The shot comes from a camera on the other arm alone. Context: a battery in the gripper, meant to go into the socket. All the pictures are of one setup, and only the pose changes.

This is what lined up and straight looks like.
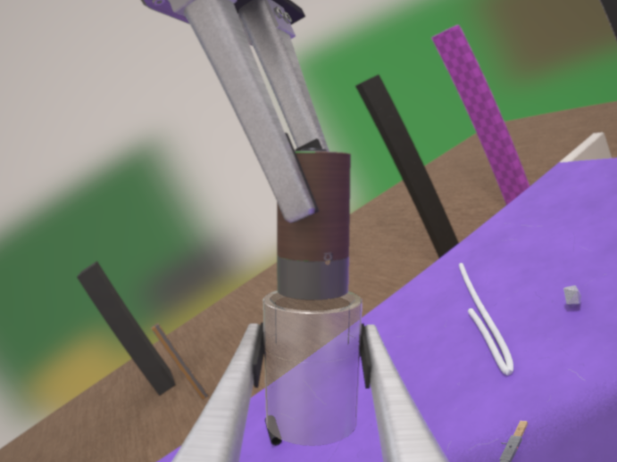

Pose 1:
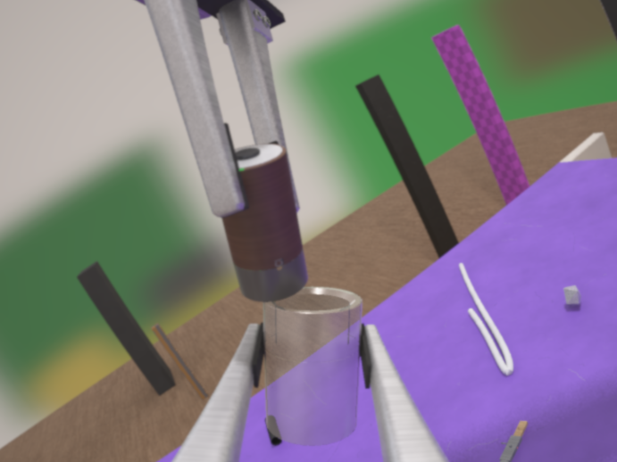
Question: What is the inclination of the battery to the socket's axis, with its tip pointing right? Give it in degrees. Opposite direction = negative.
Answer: 9.3

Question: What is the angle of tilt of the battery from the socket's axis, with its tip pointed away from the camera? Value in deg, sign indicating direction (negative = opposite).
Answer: 20.0

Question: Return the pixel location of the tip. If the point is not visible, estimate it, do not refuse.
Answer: (273, 282)

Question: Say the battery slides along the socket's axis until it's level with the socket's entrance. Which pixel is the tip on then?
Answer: (274, 294)

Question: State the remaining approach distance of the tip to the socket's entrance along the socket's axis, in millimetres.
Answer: 4.7 mm

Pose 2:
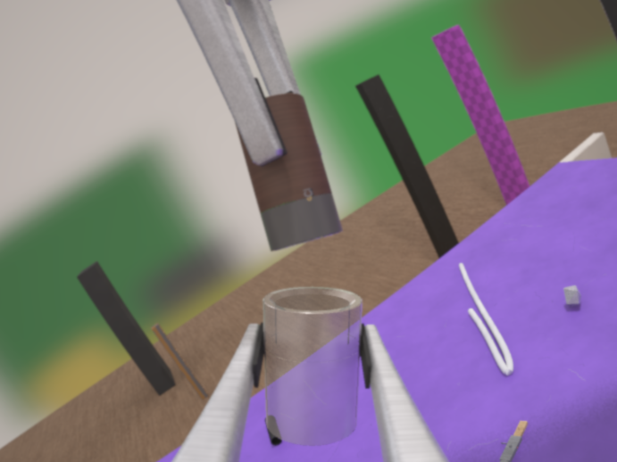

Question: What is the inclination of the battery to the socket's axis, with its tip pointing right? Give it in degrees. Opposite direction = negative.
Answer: 16.4

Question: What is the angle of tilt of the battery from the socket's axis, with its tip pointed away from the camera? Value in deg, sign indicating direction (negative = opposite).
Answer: -8.6

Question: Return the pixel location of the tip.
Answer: (307, 241)

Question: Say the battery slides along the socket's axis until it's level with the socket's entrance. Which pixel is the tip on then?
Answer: (306, 302)

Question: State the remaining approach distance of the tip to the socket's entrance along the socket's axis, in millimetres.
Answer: 21.7 mm

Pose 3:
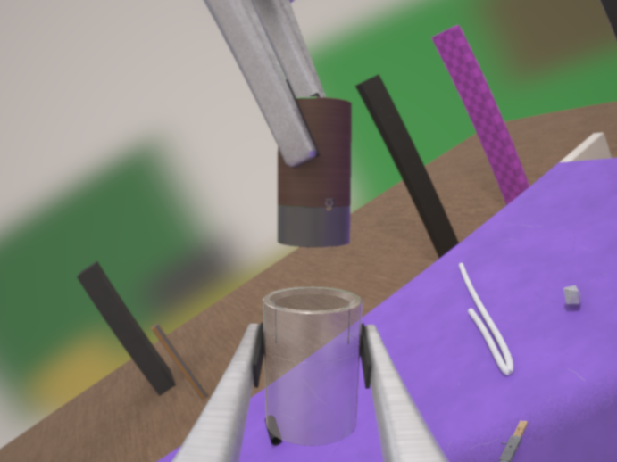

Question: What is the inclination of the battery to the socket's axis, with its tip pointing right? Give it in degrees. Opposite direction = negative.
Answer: -0.1

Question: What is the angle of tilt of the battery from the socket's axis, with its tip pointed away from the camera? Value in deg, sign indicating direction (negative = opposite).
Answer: -0.1

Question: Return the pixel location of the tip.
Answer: (313, 242)

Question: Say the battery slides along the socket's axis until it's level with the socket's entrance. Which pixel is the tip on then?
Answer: (313, 298)

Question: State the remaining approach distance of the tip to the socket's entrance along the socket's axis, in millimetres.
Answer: 20.7 mm

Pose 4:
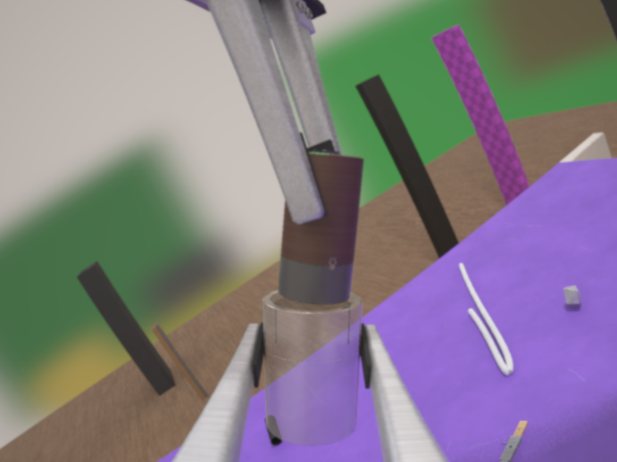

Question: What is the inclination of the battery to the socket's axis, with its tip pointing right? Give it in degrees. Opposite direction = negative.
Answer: -4.5

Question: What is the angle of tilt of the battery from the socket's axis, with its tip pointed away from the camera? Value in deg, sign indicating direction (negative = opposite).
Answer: 1.0

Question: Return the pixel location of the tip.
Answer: (313, 294)

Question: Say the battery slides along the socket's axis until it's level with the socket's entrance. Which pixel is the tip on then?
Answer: (313, 300)

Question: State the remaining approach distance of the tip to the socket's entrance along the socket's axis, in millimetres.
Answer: 2.1 mm
